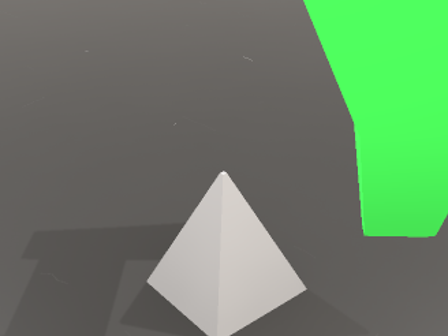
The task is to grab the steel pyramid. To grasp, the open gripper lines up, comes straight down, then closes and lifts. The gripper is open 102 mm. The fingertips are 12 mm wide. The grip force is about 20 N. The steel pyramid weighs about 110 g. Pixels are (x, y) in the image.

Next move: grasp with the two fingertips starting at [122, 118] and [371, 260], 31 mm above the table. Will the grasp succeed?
Yes.
